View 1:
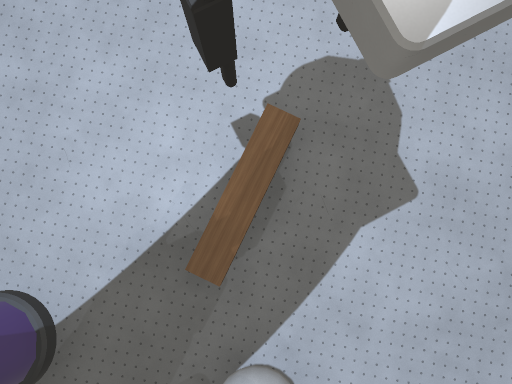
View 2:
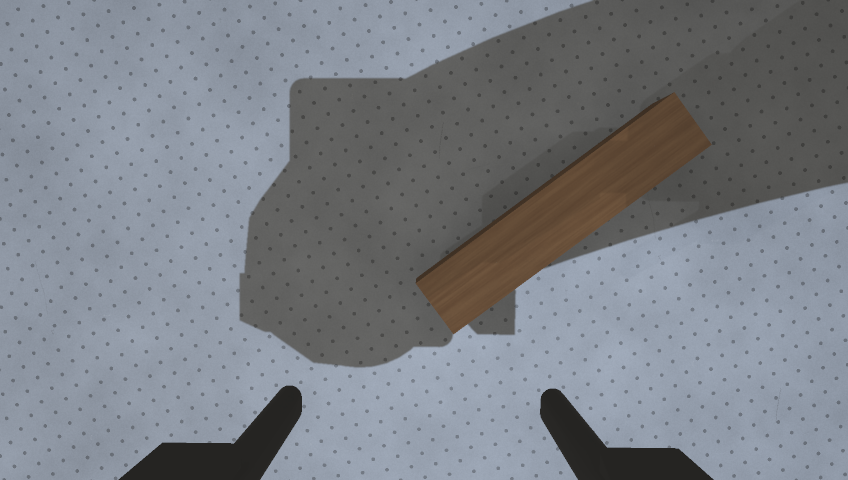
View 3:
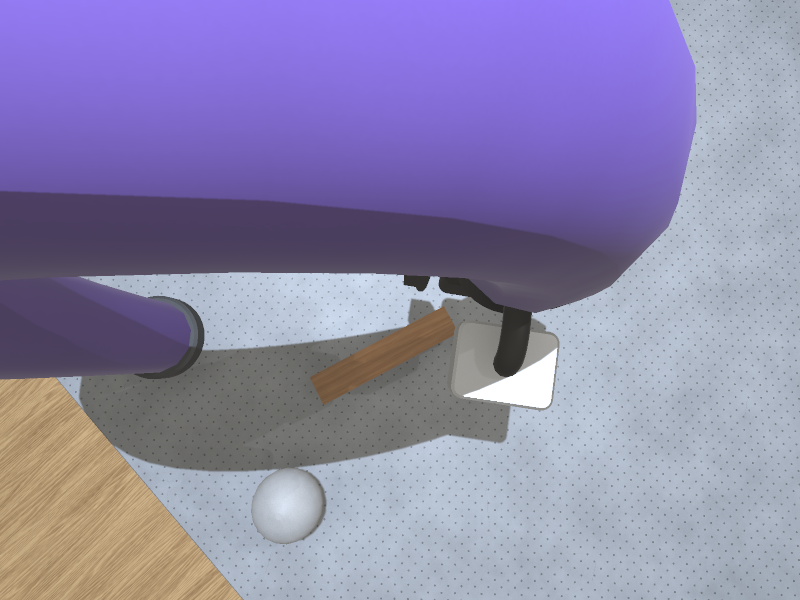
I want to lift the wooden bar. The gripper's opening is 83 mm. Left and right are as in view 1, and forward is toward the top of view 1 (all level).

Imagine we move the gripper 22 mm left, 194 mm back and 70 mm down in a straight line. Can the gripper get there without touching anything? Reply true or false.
true
